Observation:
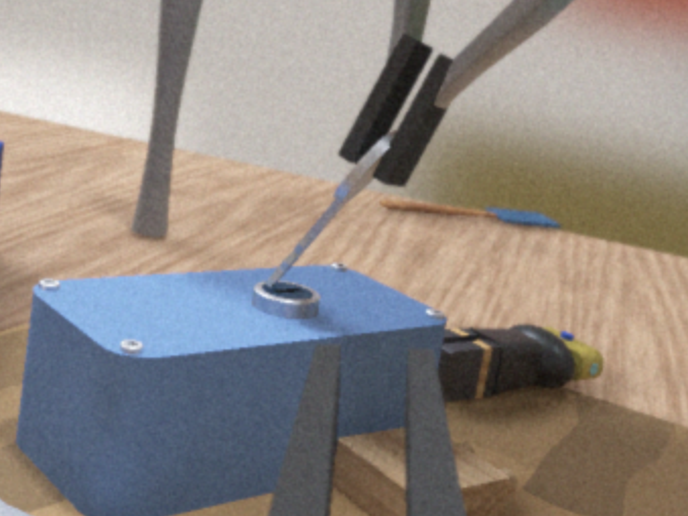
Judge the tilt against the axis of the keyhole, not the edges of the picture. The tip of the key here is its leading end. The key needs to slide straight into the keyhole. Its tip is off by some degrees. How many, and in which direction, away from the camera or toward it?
14 degrees, away from the camera.
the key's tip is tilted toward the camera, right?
no
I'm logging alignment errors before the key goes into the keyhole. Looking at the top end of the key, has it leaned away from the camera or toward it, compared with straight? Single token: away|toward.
toward
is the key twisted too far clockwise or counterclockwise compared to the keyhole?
counterclockwise
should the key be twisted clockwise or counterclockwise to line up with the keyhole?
clockwise
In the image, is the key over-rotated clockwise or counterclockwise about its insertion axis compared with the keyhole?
counterclockwise
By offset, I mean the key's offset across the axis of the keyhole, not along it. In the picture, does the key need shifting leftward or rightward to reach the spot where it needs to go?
It needs shifting rightward.
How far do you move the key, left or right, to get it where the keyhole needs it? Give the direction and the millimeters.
5.3 mm right
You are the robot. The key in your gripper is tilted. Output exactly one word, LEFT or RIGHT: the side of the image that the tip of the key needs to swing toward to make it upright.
RIGHT
